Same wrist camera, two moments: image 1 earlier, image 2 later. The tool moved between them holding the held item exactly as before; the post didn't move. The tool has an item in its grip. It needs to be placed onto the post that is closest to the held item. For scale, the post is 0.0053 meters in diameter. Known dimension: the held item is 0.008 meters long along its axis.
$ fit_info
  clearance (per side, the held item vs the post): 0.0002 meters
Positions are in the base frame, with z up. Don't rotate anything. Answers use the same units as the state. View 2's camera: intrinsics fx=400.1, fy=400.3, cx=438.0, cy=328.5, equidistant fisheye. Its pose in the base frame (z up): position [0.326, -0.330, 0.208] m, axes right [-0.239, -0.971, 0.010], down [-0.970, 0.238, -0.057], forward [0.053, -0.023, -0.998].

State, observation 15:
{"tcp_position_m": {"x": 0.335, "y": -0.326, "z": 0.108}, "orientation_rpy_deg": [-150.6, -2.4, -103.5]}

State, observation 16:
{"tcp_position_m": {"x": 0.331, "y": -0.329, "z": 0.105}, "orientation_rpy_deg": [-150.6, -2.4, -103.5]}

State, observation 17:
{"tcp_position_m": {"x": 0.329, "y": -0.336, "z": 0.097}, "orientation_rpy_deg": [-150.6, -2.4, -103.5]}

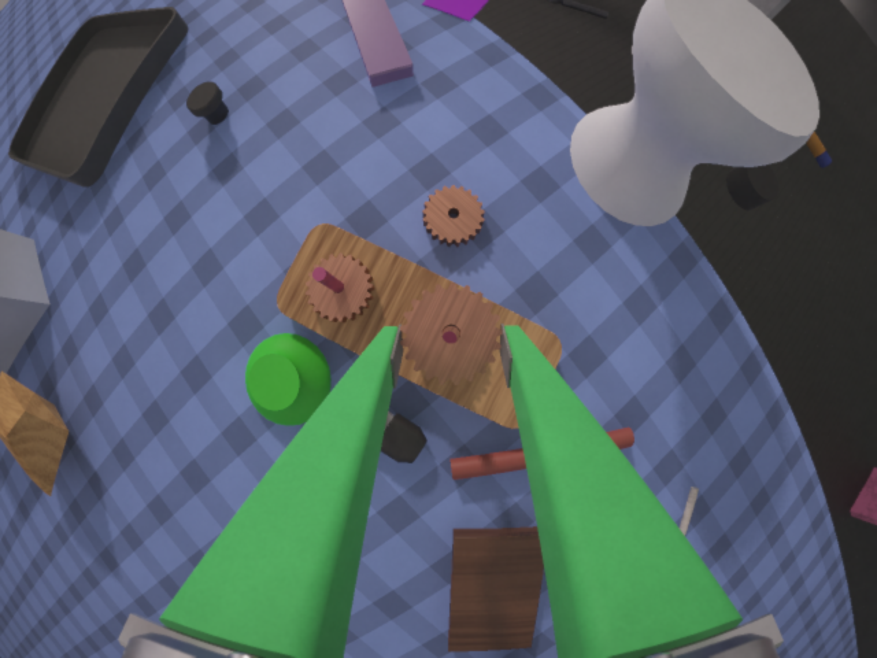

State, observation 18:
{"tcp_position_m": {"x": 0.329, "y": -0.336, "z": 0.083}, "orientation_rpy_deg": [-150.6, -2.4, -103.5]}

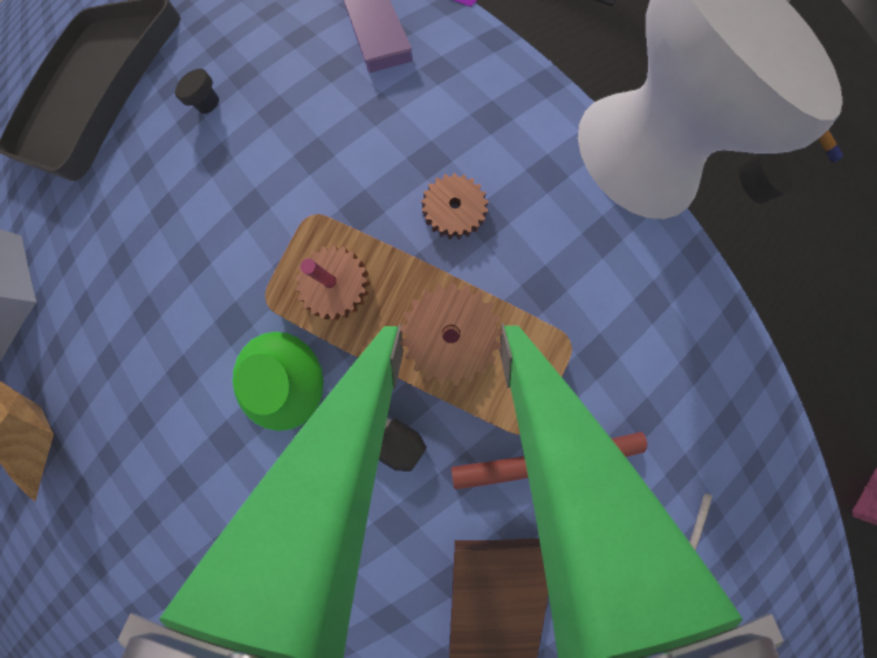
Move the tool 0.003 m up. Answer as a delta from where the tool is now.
{"x": 0.000, "y": 0.000, "z": 0.003}
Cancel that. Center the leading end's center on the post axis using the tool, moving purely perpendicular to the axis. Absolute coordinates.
{"x": 0.328, "y": -0.336, "z": 0.083}
